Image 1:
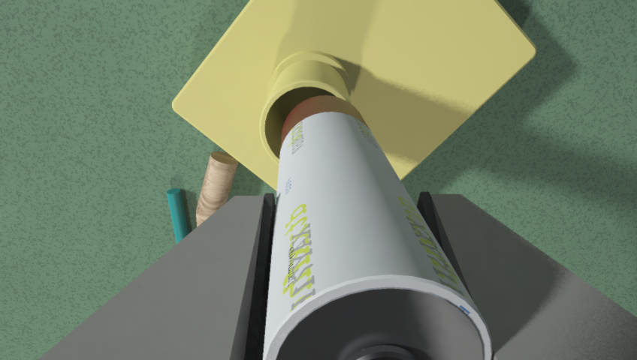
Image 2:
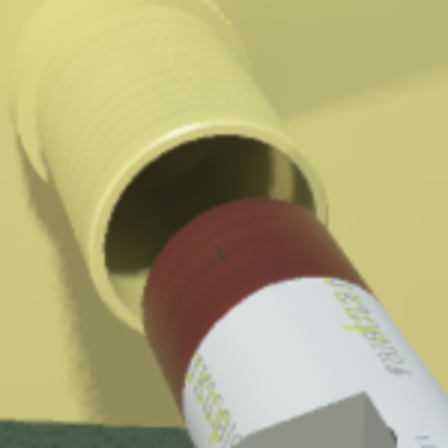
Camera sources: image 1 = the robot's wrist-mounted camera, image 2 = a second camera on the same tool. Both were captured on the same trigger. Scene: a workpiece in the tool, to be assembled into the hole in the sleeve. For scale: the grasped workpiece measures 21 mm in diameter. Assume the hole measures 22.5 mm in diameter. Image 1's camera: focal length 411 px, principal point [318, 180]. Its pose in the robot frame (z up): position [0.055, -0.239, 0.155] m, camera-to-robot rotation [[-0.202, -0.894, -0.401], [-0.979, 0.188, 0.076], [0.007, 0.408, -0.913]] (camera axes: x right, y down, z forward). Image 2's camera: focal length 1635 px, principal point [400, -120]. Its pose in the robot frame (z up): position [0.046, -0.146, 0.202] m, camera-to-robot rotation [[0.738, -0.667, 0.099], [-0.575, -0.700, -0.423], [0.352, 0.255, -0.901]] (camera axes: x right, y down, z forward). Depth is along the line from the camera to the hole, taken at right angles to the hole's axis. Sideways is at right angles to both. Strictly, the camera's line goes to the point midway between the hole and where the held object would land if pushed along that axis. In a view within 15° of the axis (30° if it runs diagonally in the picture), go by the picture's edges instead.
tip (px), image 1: [324, 137]
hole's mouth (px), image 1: [308, 130]
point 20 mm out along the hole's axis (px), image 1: [307, 158]
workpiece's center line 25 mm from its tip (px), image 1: [333, 177]
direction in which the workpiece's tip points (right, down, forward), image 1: [-0.06, -0.40, 0.92]
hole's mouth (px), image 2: [212, 236]
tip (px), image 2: [242, 290]
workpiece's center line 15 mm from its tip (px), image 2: [289, 372]
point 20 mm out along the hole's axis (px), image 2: [266, 334]
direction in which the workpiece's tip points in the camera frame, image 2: [-0.38, -0.29, 0.88]
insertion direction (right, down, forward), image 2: [-0.35, -0.25, 0.90]
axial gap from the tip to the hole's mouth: 5.4 mm
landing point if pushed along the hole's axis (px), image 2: [228, 265]
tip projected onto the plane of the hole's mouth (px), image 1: [323, 131]
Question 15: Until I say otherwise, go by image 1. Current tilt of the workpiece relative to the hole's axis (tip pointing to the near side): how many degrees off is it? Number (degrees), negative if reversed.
-1
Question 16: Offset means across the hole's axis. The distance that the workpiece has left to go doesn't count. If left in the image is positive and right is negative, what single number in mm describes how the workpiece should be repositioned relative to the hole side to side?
+4.0 mm
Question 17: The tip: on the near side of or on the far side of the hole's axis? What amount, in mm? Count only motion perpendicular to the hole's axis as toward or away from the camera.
0.2 mm to the far side
